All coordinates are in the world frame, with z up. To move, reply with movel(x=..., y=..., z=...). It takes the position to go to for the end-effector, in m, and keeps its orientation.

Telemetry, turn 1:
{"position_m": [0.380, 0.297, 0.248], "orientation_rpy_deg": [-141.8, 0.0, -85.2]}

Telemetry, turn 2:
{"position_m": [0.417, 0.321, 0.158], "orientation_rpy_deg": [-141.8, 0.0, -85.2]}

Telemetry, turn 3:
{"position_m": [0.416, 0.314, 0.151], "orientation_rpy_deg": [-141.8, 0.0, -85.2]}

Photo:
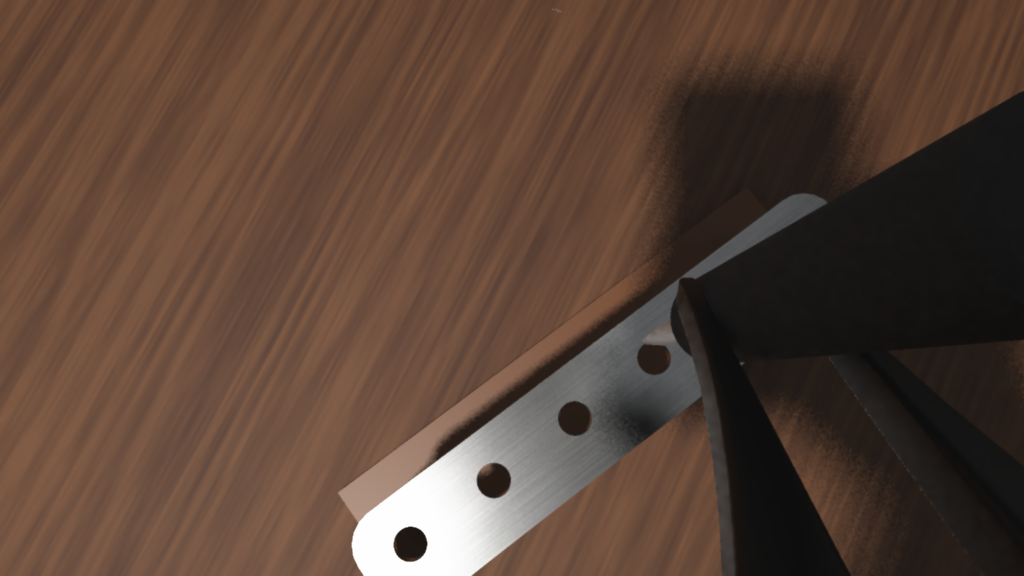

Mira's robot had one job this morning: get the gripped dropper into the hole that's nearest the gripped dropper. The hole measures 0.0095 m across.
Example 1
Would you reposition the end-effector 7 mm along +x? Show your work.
Now at [0.416, 0.314, 0.151]
Move by [0.007, 0.000, 0.000]
x: 0.416 + 0.007 = 0.423
y: 0.314 + 0.000 = 0.314
z: 0.151 + 0.000 = 0.151
So: movel(x=0.423, y=0.314, z=0.151)

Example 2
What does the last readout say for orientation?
[-141.8, 0.0, -85.2]
